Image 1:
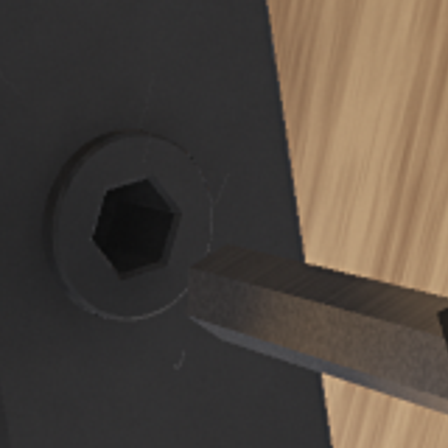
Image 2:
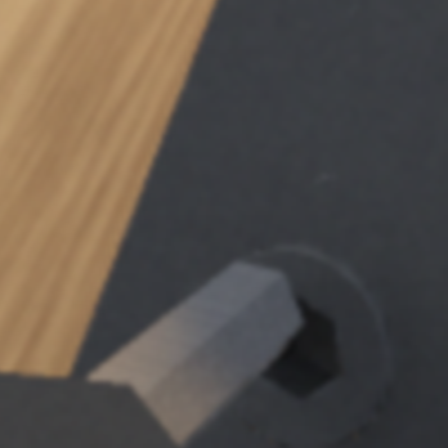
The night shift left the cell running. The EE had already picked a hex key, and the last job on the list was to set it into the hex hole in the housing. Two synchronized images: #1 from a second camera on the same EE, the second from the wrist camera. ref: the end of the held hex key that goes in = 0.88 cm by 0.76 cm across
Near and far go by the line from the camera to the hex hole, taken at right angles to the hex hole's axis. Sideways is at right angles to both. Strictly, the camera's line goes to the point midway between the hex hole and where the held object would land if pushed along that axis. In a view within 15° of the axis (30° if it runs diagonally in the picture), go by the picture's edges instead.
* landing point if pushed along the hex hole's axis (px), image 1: (159, 273)
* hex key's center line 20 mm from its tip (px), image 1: (343, 326)
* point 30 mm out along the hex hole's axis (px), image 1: (338, 275)
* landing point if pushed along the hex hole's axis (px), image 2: (298, 288)
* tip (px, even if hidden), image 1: (221, 290)
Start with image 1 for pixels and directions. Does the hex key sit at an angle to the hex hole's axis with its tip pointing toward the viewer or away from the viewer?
away
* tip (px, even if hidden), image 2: (257, 308)
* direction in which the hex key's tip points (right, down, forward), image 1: [-0.33, -0.05, 0.94]
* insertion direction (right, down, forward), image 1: [-0.43, -0.07, 0.90]
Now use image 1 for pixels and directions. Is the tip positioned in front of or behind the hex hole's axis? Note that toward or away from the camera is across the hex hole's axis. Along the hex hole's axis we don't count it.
behind
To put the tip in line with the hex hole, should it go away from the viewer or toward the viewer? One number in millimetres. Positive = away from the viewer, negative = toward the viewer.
-3.9
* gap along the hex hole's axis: 10.2 mm
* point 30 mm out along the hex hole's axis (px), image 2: (156, 424)
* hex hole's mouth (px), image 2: (293, 348)
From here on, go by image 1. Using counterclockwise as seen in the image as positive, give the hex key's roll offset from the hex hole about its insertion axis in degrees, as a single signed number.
15
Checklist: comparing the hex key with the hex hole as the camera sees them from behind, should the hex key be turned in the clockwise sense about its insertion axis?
Yes
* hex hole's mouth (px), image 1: (136, 226)
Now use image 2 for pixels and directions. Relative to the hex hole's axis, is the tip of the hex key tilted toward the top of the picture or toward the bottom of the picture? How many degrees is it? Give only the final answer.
up, 6°
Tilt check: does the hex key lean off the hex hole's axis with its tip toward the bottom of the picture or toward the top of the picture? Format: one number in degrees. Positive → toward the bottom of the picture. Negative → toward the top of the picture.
-6
